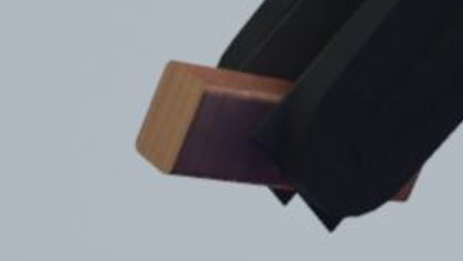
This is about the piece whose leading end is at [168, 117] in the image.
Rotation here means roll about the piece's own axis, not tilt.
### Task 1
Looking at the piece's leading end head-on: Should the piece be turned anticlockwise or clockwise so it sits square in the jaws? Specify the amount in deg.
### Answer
7° anticlockwise
